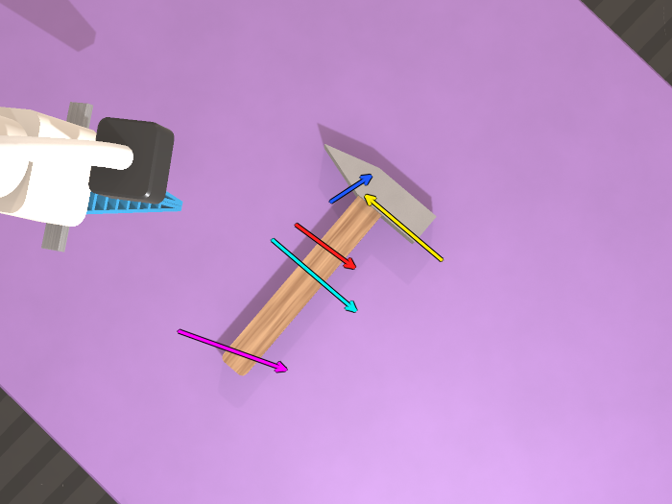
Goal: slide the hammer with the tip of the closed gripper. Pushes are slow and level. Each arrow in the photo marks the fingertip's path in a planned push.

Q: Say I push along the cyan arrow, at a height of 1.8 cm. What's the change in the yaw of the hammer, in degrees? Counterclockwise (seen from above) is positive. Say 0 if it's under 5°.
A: 36
